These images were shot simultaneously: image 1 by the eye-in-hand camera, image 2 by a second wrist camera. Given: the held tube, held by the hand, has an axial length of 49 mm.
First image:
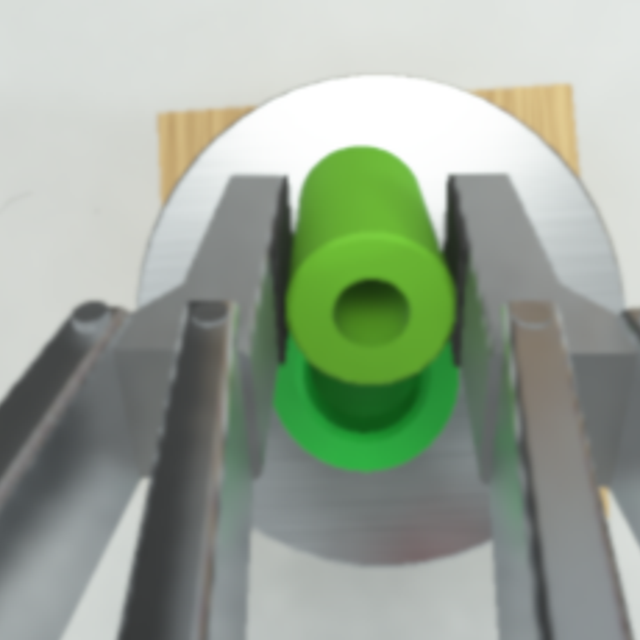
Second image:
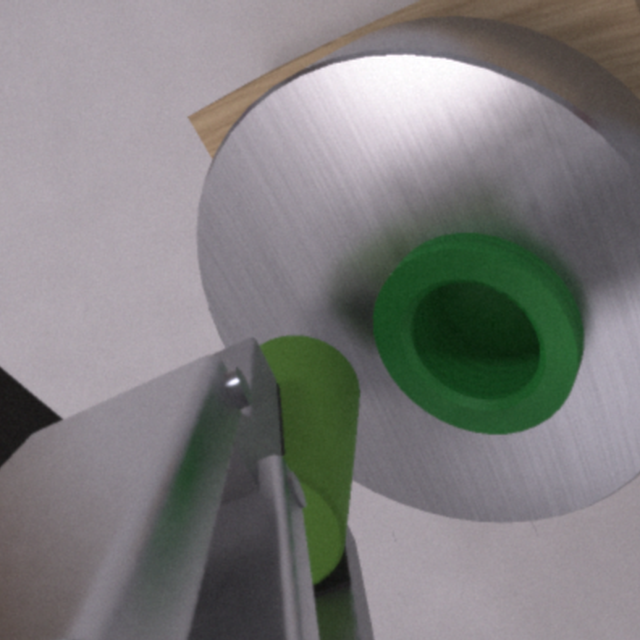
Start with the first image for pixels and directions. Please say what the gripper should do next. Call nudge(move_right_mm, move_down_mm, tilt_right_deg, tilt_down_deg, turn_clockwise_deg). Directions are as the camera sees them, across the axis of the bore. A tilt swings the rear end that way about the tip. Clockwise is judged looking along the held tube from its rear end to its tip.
nudge(0.2, 36.8, -2, -24, 0)
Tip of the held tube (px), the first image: x=360, y=203
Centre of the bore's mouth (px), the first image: x=362, y=373
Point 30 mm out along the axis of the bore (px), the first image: x=361, y=396
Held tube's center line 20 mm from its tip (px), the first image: x=364, y=240
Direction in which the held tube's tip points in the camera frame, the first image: [0.03, -0.34, 0.94]
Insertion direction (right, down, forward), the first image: [0.08, 0.08, 0.99]
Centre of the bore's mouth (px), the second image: x=472, y=347
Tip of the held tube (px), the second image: x=298, y=392
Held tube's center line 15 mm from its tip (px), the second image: x=289, y=428
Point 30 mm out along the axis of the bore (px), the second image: x=417, y=444
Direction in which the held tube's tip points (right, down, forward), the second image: [0.23, -0.51, 0.83]
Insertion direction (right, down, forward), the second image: [0.55, -0.61, 0.57]
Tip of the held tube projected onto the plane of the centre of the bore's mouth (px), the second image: x=319, y=365
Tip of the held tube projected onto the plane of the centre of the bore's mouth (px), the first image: x=360, y=206
